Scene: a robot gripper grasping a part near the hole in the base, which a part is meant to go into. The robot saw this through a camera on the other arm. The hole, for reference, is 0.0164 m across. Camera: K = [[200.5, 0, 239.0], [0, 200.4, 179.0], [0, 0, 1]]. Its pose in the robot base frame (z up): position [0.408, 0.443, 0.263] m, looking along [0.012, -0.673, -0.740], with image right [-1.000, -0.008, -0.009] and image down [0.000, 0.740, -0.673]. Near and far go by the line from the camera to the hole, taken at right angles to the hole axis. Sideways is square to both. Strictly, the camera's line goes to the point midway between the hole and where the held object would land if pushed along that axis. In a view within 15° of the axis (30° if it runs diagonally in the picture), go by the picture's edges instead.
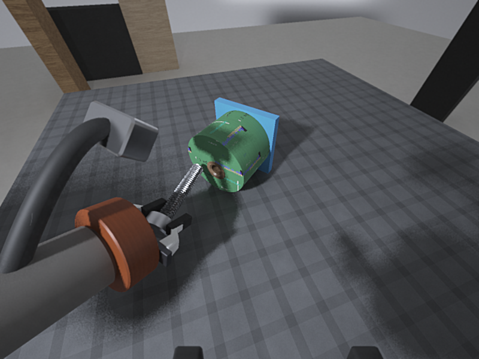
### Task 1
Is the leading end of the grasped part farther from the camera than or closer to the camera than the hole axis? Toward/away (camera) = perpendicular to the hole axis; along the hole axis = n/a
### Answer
farther
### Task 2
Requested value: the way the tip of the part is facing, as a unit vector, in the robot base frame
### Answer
[-0.31, -0.95, -0.01]
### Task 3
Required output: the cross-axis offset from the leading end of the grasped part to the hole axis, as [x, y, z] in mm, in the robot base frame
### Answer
[-18.2, 11.7, -2.2]
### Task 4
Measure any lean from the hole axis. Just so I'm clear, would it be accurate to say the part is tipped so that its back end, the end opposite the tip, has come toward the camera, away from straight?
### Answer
Yes
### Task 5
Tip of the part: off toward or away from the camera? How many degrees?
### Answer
Away, 9°
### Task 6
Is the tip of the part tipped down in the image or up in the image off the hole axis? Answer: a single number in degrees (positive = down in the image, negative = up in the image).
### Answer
-11
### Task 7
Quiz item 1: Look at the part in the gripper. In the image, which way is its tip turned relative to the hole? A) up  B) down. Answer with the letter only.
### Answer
A
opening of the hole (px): (215,170)
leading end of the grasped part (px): (198,167)
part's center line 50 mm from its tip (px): (178,195)
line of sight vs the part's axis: 53°
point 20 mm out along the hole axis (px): (205,180)
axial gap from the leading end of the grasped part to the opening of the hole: 10 mm
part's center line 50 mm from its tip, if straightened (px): (170,192)
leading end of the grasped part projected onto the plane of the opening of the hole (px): (202,163)
